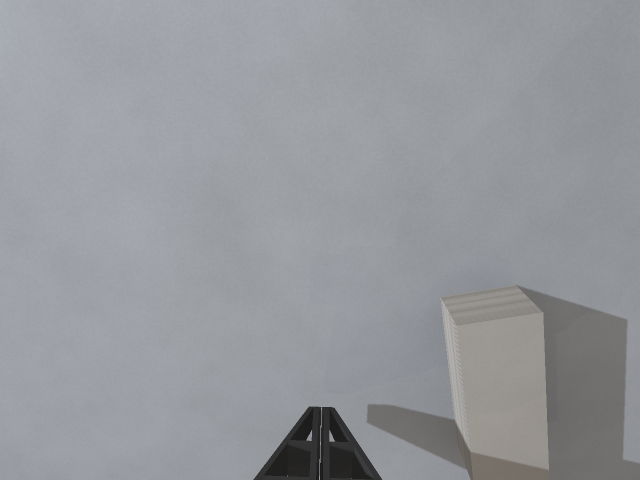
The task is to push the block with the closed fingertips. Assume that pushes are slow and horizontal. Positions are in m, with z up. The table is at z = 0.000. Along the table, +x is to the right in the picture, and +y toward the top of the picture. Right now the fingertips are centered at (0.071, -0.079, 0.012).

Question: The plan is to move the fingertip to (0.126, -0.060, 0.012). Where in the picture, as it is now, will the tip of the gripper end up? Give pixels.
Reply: (482, 375)

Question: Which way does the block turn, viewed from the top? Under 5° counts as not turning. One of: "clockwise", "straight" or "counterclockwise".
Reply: clockwise

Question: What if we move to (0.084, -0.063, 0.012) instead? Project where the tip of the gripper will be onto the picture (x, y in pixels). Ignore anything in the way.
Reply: (358, 380)

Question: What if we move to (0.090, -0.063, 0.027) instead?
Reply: (382, 411)

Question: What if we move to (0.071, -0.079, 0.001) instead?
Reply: (321, 396)

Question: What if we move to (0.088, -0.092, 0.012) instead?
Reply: (368, 447)

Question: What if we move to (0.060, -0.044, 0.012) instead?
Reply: (287, 330)

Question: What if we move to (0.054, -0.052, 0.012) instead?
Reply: (270, 351)
